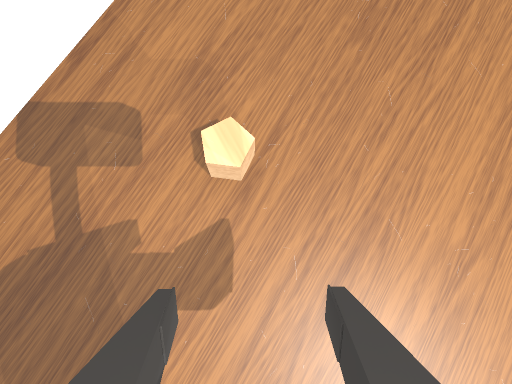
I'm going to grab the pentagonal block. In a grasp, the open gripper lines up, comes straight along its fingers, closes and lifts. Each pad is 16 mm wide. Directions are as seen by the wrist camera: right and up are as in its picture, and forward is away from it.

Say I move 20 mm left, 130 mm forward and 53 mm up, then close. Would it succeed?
Yes

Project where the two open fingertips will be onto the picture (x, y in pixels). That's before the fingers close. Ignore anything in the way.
[190, 176] and [264, 175]

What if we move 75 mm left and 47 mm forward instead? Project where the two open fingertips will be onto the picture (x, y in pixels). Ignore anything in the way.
[50, 273] and [159, 272]

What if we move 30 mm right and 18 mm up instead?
[259, 256] and [408, 254]
